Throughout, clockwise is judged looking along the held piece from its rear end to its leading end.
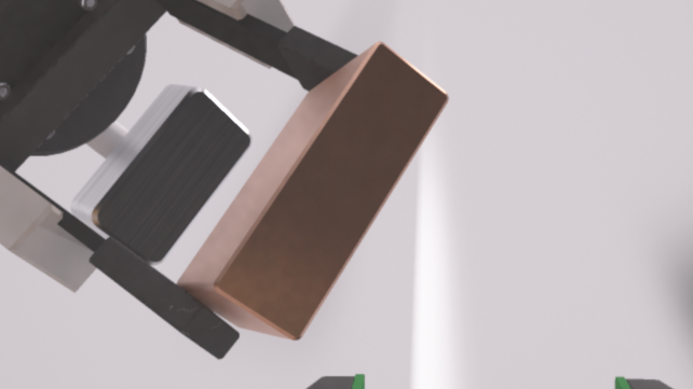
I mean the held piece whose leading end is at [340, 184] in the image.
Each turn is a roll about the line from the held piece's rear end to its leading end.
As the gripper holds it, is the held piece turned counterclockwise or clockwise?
Clockwise
